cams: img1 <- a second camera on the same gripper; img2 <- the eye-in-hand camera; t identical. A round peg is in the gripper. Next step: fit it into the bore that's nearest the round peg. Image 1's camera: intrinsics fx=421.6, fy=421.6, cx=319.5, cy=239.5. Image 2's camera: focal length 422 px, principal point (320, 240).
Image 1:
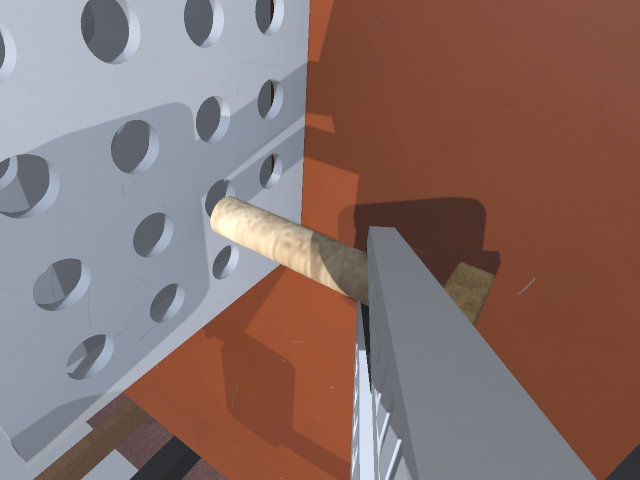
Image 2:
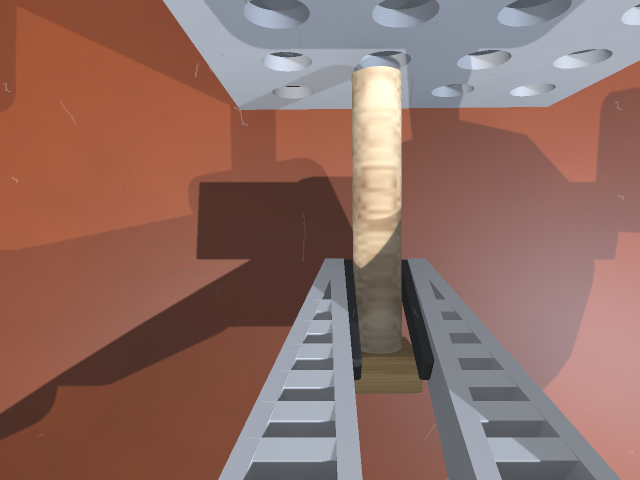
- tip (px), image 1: (225, 215)
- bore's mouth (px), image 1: (220, 199)
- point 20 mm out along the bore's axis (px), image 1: (275, 222)
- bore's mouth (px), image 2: (385, 61)
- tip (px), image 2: (376, 75)
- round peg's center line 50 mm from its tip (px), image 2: (377, 291)
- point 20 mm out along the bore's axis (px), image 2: (385, 146)
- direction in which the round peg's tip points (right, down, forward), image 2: [-0.01, -1.00, -0.04]
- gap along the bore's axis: 4.2 mm
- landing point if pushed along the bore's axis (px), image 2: (376, 56)
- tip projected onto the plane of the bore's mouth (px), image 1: (214, 210)
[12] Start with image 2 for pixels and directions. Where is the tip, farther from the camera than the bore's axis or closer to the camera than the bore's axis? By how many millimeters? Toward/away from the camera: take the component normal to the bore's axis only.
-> closer, 3.1 mm
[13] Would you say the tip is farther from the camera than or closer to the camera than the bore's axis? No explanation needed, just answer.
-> closer
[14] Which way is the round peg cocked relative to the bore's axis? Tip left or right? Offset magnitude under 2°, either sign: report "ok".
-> ok
